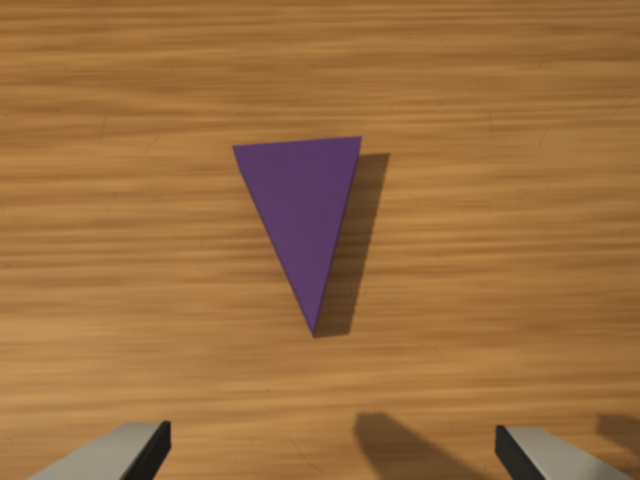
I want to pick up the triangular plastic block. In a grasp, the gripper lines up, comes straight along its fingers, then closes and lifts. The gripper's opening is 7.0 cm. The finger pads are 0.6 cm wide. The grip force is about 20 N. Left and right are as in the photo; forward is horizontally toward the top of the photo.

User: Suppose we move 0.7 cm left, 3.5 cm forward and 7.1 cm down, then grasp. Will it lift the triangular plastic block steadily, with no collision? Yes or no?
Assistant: Yes
